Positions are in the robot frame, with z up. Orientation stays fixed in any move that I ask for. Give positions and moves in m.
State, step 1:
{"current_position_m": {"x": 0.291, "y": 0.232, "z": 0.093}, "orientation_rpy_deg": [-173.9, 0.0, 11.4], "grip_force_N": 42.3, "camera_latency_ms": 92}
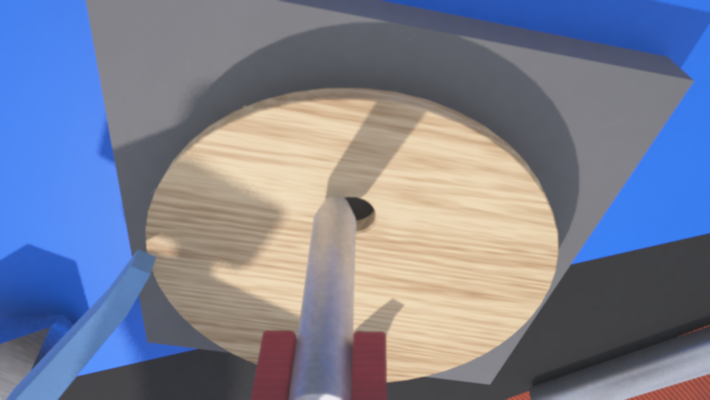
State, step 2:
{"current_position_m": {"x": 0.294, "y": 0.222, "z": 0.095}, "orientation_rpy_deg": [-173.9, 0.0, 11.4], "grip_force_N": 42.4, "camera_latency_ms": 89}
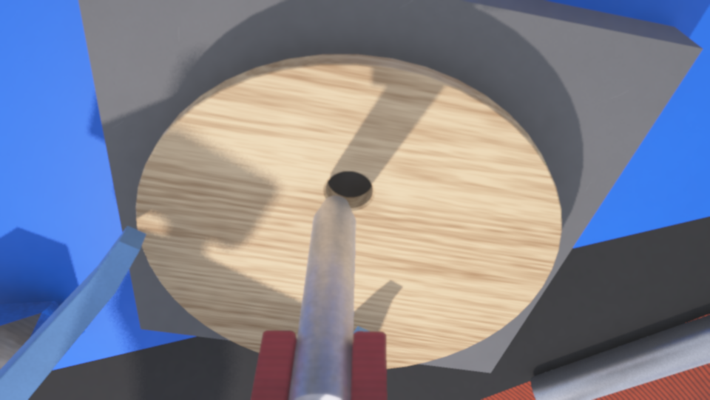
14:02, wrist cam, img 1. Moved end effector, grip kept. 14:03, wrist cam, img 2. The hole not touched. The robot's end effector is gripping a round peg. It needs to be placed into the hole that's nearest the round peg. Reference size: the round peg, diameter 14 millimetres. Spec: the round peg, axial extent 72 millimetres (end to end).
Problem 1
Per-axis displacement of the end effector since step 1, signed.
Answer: {"x": 0.003, "y": -0.010, "z": 0.002}

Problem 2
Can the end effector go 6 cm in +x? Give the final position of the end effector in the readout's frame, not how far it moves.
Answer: {"x": 0.354, "y": 0.222, "z": 0.095}

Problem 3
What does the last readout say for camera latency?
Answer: 89 ms
